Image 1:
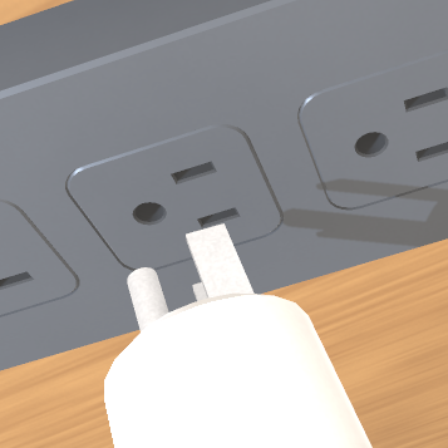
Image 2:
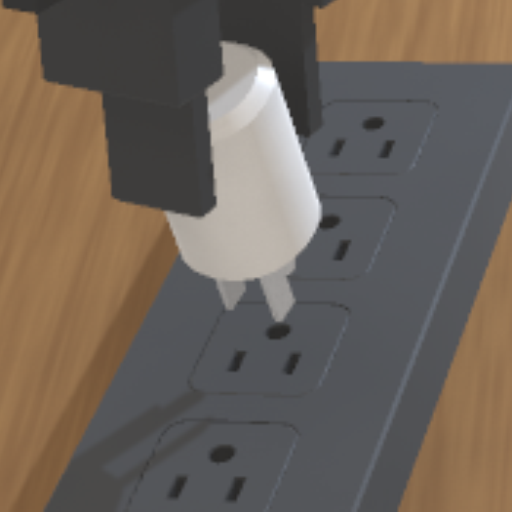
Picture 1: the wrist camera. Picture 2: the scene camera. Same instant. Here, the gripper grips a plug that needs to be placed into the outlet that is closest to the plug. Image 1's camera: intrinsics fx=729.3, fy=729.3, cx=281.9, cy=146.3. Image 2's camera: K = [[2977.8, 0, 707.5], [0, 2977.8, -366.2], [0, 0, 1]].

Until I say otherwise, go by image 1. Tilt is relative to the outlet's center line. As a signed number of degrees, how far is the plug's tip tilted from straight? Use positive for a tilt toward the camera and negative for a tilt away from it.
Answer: -1.9°
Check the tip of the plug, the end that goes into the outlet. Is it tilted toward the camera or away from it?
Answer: Away from it
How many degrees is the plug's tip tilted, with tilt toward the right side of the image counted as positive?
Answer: -12.7°
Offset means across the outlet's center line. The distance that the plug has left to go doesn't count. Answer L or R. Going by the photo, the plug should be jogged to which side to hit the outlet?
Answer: R
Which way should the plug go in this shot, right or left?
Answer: It should go right.
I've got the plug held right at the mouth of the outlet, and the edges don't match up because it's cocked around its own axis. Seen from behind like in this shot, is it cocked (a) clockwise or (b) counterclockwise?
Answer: a
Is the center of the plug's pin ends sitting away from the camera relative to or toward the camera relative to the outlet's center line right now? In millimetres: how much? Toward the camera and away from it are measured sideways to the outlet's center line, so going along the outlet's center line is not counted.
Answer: Toward, 2.8 mm
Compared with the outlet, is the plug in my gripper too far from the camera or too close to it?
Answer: It's too close to the camera.
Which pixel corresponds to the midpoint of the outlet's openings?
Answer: (180, 204)
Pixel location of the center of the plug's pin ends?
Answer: (177, 265)
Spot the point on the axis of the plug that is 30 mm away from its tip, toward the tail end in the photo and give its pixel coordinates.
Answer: (234, 430)
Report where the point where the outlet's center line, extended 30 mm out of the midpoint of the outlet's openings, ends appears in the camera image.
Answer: (187, 349)
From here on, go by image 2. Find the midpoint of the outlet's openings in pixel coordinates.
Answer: (270, 347)
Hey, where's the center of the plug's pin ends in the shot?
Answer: (272, 288)
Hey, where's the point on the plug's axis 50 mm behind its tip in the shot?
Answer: (214, 129)
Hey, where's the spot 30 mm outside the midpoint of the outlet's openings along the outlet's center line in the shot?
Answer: (250, 236)
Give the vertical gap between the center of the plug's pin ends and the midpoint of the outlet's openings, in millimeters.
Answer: 16.1 mm
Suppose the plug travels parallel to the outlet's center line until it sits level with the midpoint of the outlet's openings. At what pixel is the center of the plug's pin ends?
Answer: (282, 348)
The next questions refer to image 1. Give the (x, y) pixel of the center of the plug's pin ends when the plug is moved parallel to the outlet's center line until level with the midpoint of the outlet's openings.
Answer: (174, 193)
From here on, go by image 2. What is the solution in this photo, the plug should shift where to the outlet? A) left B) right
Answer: A
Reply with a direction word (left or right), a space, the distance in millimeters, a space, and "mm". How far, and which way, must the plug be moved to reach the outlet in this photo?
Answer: left 2.7 mm
